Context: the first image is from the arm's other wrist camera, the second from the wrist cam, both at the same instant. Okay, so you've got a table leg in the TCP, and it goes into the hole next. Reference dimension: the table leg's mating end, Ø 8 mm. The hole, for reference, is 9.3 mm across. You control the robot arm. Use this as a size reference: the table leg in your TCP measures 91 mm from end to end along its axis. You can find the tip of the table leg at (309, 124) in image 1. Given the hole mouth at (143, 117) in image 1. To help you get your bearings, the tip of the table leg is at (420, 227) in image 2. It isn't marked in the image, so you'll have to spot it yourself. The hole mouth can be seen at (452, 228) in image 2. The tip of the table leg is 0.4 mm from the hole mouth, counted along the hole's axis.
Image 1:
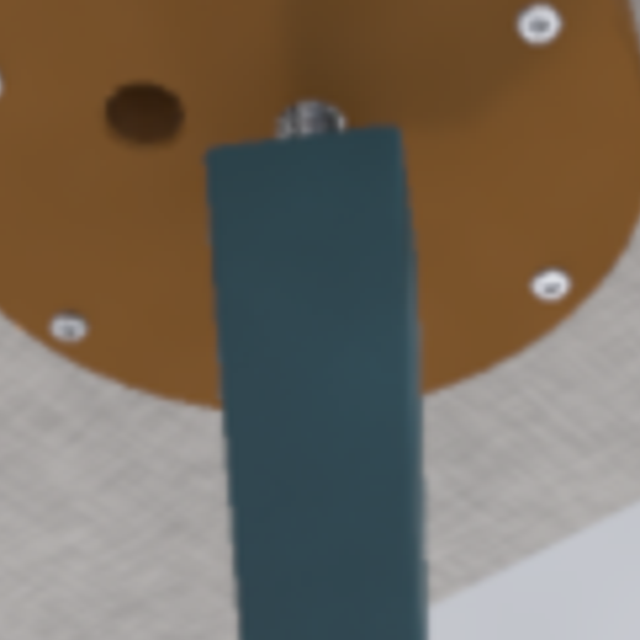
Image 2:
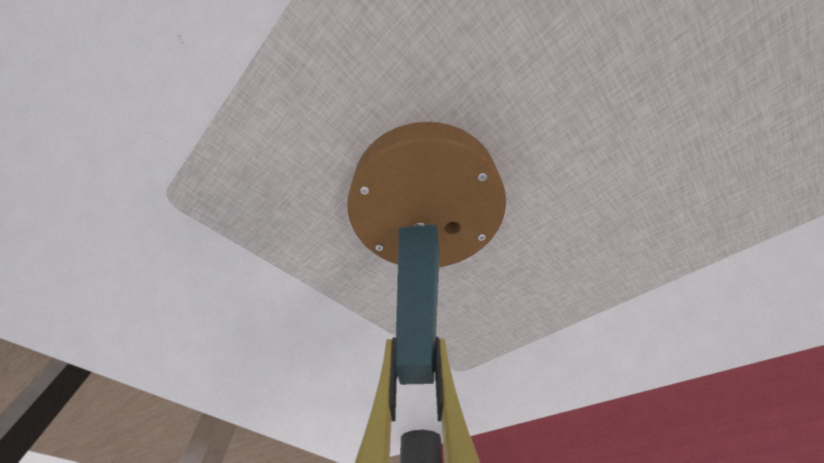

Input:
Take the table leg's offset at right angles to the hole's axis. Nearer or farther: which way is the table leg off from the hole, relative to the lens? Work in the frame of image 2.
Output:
Nearer
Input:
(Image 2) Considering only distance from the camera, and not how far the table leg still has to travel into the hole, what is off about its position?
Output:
It is too close to the camera
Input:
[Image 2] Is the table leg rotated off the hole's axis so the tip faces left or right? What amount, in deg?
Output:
right, 2 degrees
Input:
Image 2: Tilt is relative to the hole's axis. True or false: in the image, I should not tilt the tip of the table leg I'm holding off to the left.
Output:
False
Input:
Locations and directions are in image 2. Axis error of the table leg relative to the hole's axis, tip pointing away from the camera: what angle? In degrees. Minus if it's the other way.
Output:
3
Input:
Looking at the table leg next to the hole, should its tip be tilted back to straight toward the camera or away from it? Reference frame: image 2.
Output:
Its tip should be tilted back toward the camera.
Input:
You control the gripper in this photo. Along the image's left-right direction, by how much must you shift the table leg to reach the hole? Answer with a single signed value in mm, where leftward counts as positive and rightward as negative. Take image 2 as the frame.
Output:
-19 mm
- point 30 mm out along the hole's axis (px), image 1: (119, 311)
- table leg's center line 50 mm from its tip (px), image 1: (328, 491)
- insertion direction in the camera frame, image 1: [0.00, -0.70, 0.71]
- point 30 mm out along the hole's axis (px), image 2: (458, 264)
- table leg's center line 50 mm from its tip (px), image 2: (417, 290)
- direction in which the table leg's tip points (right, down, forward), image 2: [0.04, -0.59, 0.80]
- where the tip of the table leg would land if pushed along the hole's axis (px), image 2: (420, 227)
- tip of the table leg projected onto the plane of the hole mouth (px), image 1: (309, 122)
